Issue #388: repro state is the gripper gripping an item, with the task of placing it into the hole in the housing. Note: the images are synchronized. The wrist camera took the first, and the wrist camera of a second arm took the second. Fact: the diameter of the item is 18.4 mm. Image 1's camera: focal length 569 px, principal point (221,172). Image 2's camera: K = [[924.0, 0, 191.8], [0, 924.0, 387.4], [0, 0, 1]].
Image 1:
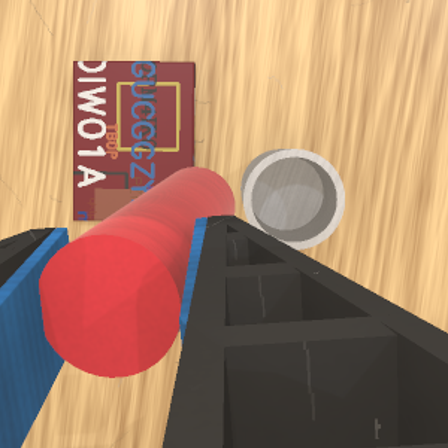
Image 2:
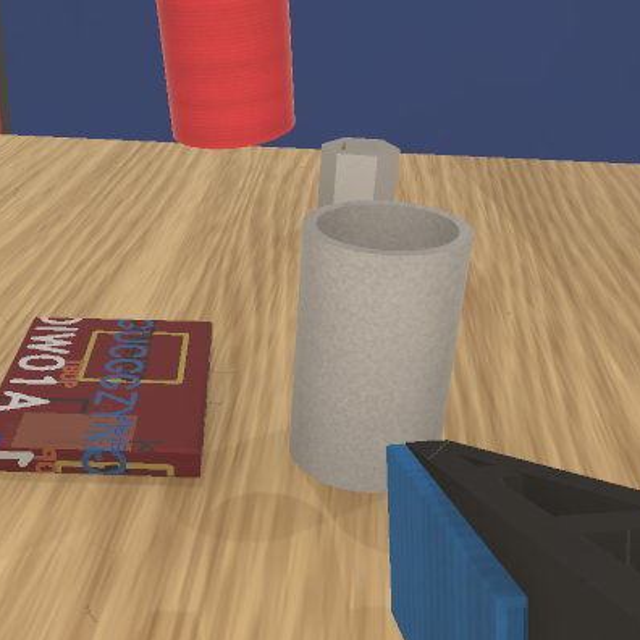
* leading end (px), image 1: (196,205)
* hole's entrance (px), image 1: (294,199)
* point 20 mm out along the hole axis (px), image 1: (303,207)
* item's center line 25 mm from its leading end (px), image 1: (174,231)
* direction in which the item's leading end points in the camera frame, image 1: [0.13, -0.14, 0.98]
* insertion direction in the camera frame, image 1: [0.02, -0.04, 1.00]
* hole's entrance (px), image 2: (386,225)
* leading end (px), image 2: (233,127)
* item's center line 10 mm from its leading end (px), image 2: (227,59)
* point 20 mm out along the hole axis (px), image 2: (400,95)
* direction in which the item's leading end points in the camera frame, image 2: [0.11, 0.82, 0.56]
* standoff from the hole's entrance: 15 mm
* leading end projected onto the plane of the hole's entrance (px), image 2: (231,223)
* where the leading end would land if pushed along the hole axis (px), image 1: (199,199)
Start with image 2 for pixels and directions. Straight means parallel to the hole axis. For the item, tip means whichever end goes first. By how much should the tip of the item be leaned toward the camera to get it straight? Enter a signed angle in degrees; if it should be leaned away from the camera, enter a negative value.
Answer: 6°
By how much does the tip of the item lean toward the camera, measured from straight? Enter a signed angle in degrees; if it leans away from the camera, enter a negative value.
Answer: -6°
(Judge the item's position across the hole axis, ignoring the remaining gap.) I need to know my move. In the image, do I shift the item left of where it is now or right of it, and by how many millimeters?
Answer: Right of it, 24 mm
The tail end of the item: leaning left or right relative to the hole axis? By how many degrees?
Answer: 6° left
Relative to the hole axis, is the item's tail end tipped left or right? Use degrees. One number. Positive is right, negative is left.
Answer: -6
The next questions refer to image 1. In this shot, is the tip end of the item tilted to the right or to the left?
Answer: It's tilted to the right.
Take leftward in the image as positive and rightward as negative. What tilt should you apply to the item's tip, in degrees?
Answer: 6°
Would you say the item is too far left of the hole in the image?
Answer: Yes
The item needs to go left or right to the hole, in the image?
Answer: Right
